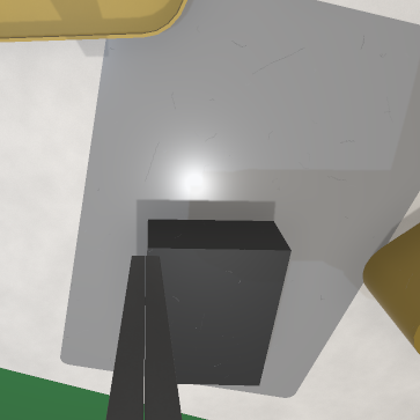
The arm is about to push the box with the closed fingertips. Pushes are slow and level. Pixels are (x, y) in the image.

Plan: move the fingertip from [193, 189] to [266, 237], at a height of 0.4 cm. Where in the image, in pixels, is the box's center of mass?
[206, 306]

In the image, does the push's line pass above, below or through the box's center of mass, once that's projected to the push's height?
Above it

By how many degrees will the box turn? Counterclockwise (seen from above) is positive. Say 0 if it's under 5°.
-17
